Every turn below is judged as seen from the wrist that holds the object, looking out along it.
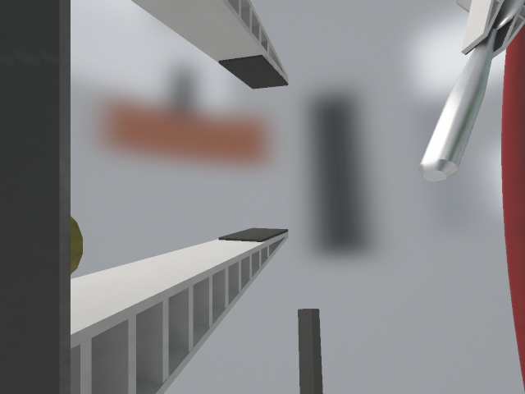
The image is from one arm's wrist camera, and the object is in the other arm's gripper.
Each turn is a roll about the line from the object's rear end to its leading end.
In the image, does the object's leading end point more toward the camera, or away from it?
Toward
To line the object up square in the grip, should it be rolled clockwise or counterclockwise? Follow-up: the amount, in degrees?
14.8 degrees clockwise
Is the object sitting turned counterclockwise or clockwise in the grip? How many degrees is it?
14.8 degrees counterclockwise
